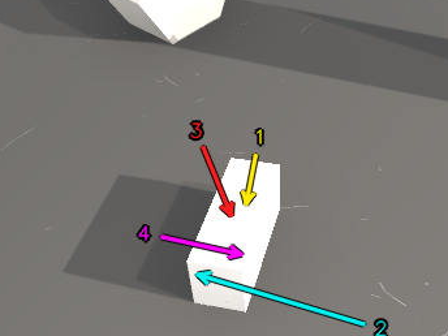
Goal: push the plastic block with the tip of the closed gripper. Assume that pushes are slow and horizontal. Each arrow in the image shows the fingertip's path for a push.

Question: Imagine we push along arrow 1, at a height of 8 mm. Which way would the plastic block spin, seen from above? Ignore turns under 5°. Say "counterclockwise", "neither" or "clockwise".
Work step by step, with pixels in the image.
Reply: The push goes from (255, 155) to (246, 203).
In the image, it goes mostly down.
The center of mass is at (238, 231). Projected to the push's height, it's at (238, 238).
The push's line passes through the center of mass.
Pushing down, through the center of mass, slides it with almost no turn.
Answer: neither
